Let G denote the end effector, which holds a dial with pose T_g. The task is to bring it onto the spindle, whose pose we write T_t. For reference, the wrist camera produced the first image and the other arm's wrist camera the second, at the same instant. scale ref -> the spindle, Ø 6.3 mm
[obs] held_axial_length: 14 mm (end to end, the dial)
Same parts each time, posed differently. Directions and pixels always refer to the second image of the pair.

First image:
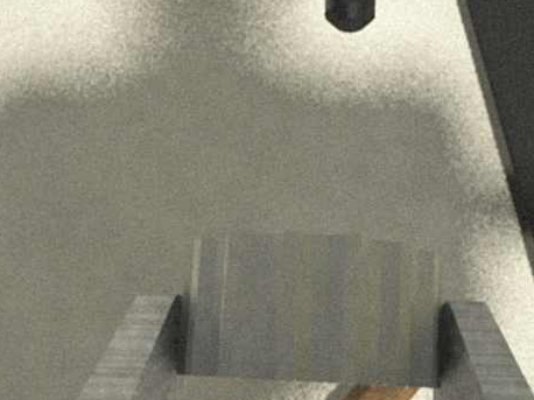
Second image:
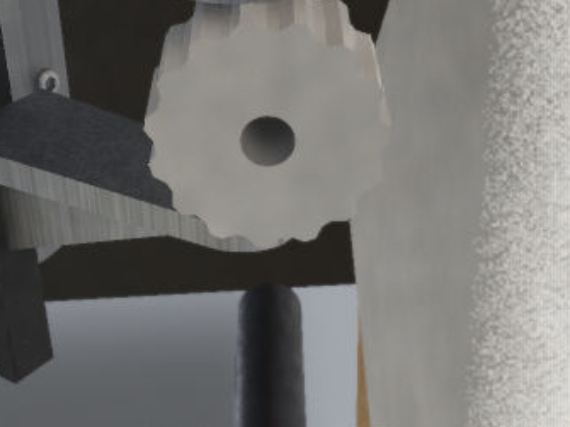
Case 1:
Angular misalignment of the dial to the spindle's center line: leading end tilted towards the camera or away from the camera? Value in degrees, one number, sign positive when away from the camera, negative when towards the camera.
1.3
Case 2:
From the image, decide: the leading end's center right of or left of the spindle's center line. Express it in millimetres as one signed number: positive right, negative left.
0
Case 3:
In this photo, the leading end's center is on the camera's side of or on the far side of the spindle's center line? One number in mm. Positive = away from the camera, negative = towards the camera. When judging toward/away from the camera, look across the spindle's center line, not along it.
-4
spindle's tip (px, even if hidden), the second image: [269, 301]

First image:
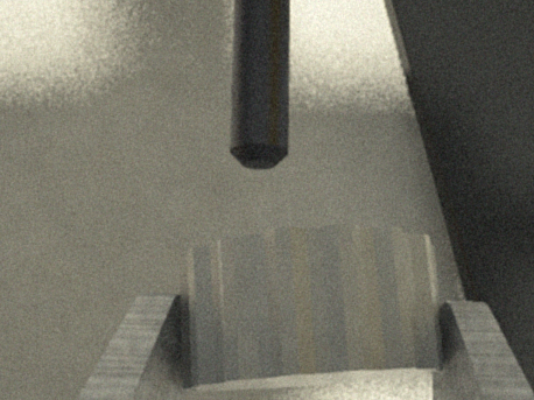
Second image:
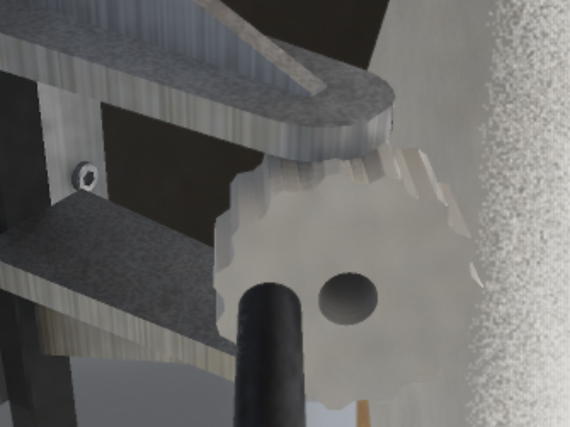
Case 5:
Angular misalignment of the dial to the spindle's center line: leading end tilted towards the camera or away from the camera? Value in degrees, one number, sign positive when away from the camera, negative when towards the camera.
-4.4
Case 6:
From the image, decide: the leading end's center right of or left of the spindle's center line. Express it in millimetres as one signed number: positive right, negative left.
8
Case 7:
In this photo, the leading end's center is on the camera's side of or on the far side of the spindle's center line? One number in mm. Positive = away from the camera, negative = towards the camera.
6
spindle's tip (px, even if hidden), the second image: [269, 301]

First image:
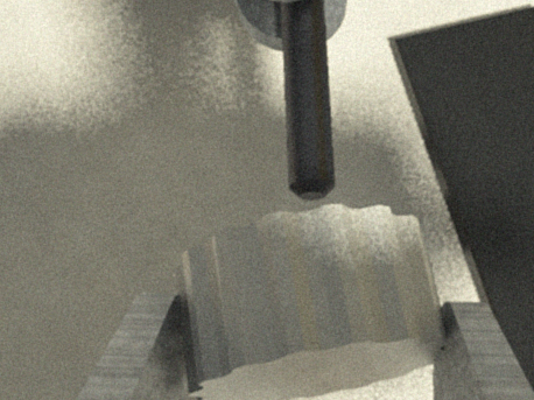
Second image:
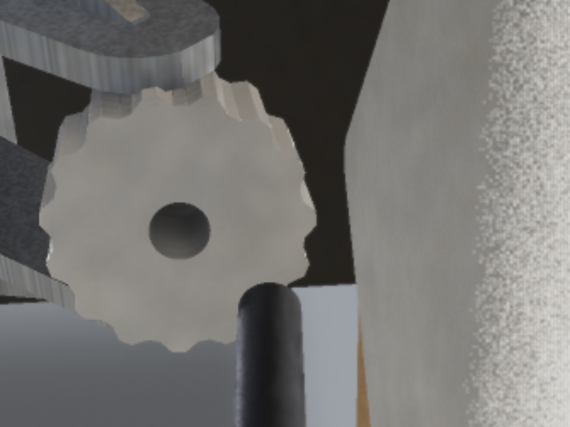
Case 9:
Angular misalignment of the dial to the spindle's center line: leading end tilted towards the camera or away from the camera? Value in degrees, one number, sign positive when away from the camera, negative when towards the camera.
-7.7
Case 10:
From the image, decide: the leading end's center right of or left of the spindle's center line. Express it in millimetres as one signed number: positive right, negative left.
-10
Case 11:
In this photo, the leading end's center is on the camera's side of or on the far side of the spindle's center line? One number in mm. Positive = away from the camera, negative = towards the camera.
-1
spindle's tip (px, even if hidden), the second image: [269, 301]

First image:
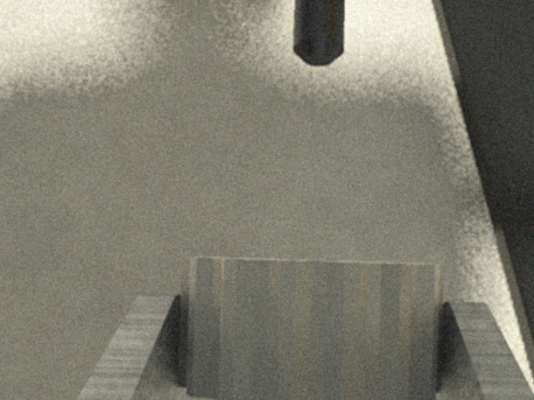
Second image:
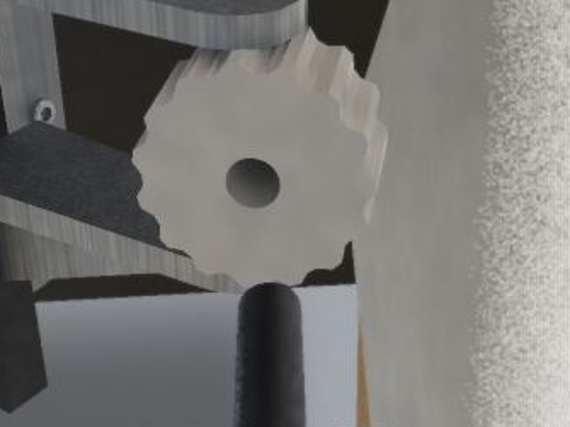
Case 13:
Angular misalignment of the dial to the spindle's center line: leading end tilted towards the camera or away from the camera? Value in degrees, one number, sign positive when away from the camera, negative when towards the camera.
0.3
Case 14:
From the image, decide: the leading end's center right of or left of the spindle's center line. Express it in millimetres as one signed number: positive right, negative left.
-2
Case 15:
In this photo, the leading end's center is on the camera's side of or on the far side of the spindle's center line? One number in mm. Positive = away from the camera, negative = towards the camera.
0
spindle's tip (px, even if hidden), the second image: [269, 301]

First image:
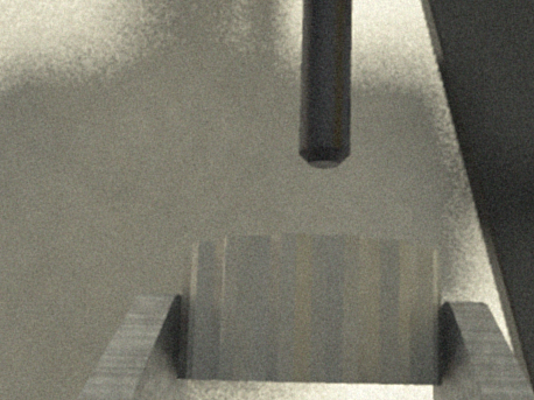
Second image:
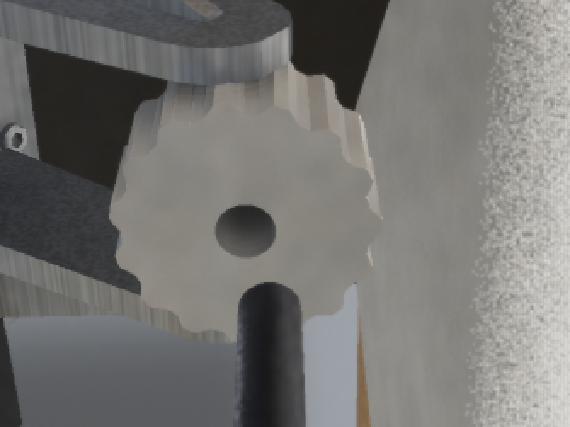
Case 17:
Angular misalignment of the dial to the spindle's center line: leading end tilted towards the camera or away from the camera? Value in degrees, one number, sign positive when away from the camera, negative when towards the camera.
0.0
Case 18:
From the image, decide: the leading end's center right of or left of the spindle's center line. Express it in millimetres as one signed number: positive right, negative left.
-3
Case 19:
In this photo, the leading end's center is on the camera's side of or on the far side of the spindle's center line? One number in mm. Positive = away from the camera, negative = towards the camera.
-1
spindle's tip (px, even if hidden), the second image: [269, 301]
